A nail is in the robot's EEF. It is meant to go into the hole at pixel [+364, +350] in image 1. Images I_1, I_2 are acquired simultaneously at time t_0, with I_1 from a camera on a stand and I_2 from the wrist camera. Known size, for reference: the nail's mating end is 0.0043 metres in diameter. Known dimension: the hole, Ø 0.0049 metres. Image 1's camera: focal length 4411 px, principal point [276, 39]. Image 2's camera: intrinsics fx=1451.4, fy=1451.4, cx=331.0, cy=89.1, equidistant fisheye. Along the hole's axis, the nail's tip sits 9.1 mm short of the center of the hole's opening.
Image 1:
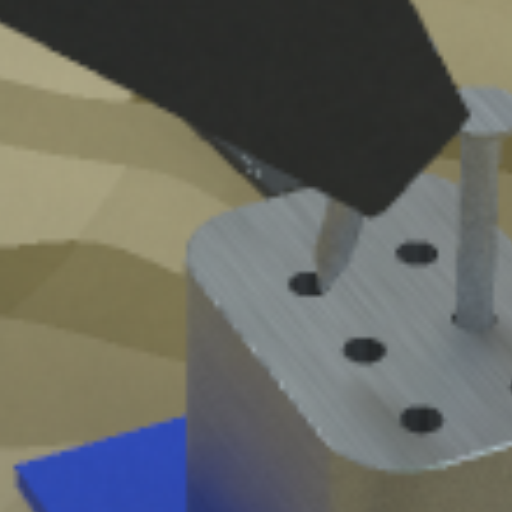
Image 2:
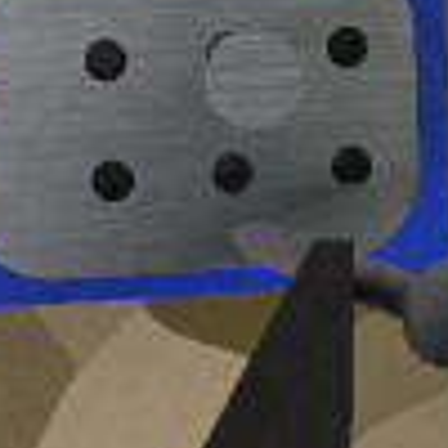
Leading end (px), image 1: [322, 288]
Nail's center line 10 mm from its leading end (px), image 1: [338, 236]
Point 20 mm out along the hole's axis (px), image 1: [367, 201]
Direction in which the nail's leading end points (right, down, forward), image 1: [-0.16, 0.61, 0.78]
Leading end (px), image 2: [232, 231]
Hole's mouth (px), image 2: [233, 173]
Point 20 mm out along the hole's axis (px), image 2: [251, 207]
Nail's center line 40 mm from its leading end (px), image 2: [439, 308]
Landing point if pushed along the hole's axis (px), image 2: [224, 214]
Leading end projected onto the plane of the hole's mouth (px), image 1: [321, 355]
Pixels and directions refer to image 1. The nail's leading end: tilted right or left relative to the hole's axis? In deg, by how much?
Left, 10°
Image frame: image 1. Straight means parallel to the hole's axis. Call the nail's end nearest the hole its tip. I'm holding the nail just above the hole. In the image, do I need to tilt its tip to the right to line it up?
Yes
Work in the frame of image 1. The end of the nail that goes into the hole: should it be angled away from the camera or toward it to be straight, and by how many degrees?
Toward the camera, 19°
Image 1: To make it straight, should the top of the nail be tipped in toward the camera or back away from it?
It should be tipped 19 degrees back away from the camera.
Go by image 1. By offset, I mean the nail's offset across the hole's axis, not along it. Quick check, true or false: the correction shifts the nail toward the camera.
False
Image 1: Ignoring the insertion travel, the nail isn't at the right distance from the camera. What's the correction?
Move it farther from the camera.
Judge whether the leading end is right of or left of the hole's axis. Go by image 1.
Left
